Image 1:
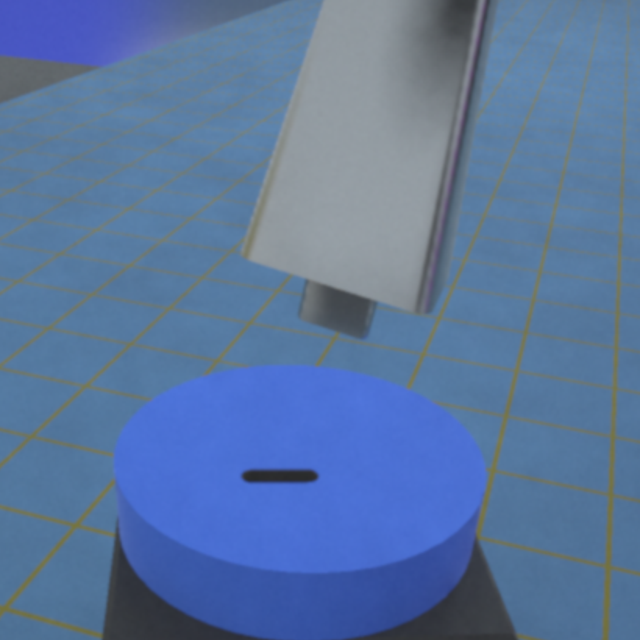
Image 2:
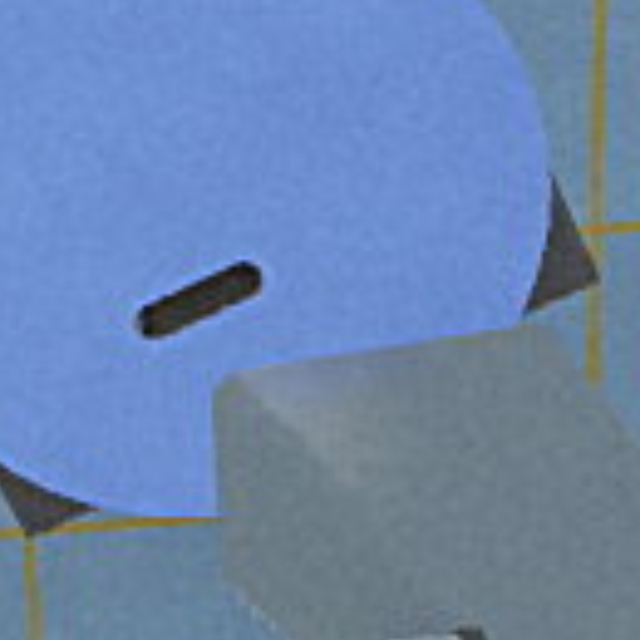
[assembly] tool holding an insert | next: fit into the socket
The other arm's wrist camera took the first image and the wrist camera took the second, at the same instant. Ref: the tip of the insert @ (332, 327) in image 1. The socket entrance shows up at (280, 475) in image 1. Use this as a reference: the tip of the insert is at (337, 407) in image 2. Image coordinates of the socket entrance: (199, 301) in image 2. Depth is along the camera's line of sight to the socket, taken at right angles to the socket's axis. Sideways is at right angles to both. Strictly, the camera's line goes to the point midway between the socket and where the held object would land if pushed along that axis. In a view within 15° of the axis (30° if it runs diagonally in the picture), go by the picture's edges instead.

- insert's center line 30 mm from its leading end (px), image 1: (403, 44)
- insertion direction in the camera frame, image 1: [-0.04, 0.82, 0.58]
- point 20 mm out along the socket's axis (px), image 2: (259, 437)
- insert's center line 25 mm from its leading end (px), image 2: (531, 611)
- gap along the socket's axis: 20.7 mm
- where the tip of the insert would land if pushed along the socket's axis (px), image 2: (264, 269)
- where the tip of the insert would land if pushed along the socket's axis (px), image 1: (320, 475)
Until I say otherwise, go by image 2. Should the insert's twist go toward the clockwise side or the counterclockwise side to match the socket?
counterclockwise
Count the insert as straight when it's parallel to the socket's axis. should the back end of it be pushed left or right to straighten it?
left
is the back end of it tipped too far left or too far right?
right
